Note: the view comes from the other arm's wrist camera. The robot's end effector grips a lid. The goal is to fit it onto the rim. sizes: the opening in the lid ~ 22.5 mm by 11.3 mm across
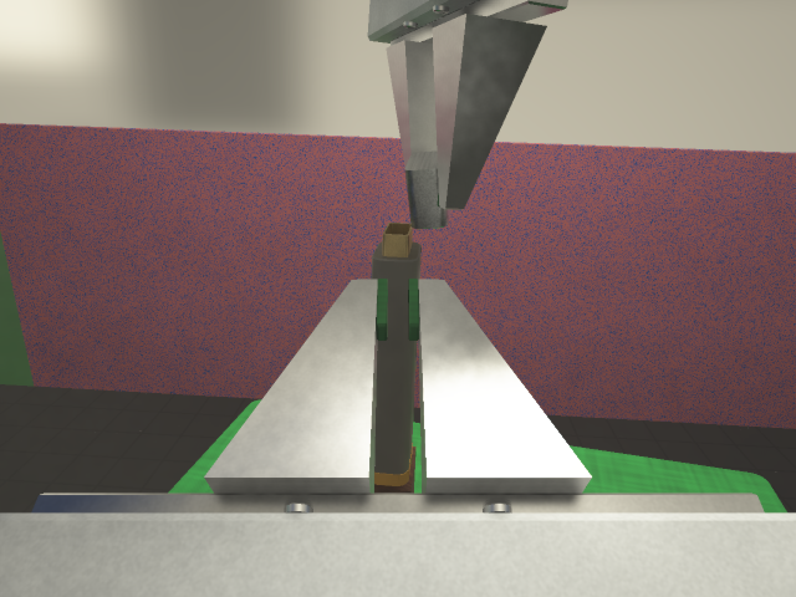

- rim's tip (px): (398, 228)
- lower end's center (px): (432, 216)
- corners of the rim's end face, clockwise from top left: (388, 222), (413, 223), (408, 235), (382, 234)
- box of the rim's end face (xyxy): [382, 222, 413, 235]
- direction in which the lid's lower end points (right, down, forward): [0.12, 0.88, 0.46]
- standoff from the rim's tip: 5 mm
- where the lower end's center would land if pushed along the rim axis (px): (431, 230)
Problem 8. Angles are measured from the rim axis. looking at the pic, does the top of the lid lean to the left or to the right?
left
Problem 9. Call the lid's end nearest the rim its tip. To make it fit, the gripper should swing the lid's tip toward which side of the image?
Left
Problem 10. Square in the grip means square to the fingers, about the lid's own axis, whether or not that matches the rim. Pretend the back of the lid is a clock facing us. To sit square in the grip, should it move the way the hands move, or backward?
It should move backward, 24°.
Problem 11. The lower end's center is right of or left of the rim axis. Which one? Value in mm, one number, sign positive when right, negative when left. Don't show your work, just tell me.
13
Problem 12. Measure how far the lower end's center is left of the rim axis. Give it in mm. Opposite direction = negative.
-13
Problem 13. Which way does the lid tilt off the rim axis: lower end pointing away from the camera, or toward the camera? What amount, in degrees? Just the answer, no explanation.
8° away
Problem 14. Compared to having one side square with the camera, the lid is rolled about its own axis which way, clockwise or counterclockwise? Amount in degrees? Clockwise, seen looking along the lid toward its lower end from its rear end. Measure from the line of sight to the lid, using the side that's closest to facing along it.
7° clockwise
